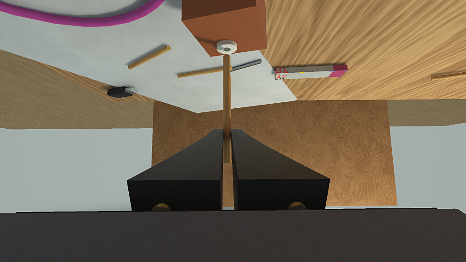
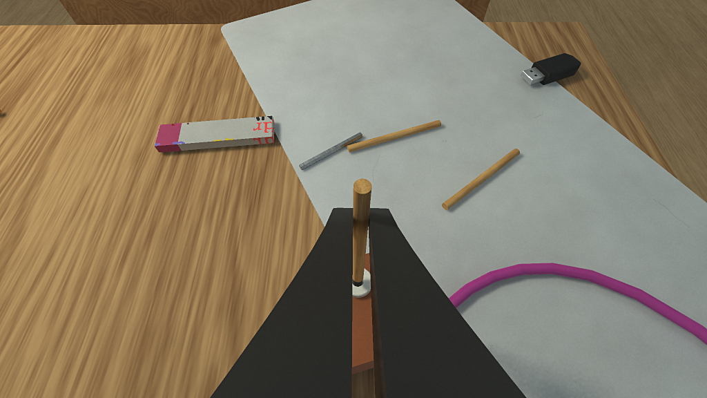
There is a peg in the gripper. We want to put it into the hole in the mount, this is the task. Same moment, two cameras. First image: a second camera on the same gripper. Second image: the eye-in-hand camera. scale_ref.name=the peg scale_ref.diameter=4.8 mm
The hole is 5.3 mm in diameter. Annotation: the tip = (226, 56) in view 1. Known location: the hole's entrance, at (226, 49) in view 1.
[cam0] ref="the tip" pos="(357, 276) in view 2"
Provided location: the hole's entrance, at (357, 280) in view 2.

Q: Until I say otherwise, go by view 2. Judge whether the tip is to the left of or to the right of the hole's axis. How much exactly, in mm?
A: 0 mm
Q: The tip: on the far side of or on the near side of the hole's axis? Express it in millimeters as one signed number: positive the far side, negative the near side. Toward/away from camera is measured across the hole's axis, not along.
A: 0
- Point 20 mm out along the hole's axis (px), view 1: (226, 79)
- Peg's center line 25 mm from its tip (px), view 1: (227, 93)
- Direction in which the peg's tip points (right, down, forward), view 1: [-0.01, -0.99, 0.13]
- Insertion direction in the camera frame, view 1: [-0.01, -0.99, 0.13]
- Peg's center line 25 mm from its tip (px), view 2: (359, 253)
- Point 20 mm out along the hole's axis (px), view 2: (358, 263)
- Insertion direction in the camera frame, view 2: [0.01, 0.53, 0.85]
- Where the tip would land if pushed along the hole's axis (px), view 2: (357, 280)
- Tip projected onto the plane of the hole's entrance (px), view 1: (226, 49)
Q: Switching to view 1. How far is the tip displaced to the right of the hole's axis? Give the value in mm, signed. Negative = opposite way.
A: 0
